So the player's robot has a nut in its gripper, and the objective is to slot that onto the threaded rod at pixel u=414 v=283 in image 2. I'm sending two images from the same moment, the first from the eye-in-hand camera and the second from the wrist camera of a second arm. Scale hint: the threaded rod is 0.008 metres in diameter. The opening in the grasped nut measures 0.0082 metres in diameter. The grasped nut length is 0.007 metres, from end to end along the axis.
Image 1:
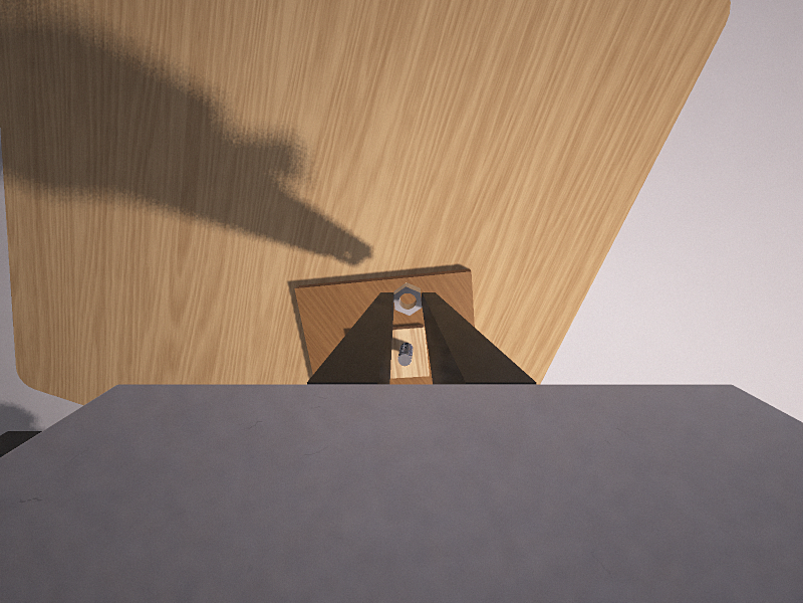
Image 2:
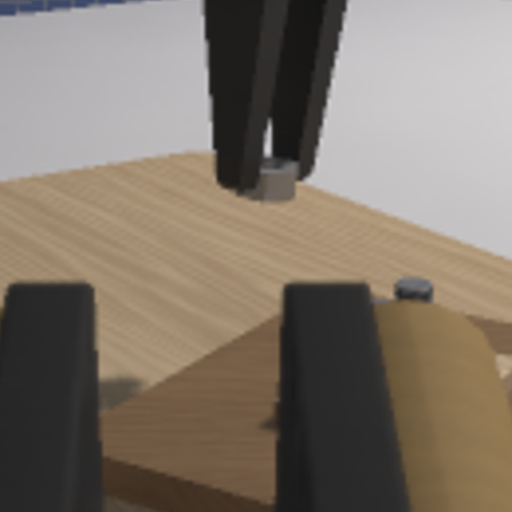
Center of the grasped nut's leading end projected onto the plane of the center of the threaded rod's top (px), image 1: (409, 290)

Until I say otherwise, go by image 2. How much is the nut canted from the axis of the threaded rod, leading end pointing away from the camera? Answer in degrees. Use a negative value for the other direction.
1
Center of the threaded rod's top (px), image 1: (404, 360)
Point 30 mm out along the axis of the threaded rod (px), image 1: (399, 389)
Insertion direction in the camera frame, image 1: [0.09, -0.29, 0.95]

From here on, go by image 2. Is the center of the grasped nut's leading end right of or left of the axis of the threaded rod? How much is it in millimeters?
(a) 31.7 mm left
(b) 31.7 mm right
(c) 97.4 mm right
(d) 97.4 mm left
a

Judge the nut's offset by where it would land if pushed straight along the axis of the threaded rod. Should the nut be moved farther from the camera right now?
No
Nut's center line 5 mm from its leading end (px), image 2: (266, 171)
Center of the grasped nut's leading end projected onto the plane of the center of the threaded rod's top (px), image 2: (263, 242)
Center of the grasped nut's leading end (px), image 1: (408, 296)
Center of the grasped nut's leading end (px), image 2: (264, 194)
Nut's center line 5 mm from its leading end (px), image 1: (407, 300)
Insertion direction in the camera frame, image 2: [0.00, 0.95, 0.32]
